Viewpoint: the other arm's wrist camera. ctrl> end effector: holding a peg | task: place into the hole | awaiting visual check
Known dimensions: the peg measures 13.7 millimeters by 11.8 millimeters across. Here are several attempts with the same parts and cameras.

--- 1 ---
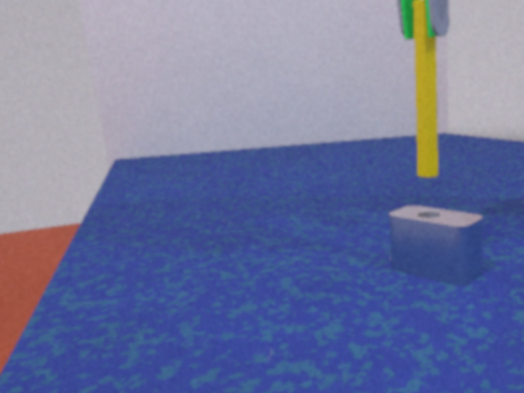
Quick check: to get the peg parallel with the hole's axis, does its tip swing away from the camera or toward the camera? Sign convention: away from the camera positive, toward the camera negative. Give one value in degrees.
0.0

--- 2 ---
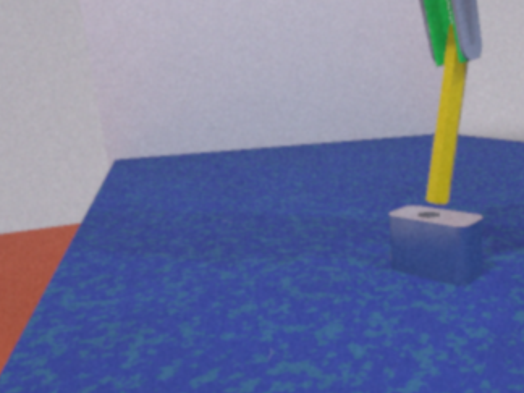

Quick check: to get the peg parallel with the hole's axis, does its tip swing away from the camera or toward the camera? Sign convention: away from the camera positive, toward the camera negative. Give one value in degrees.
2.5

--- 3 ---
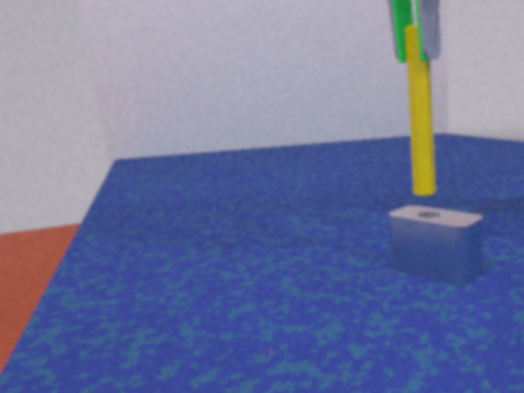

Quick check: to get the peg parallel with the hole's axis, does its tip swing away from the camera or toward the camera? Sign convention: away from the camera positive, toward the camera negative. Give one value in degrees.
0.9
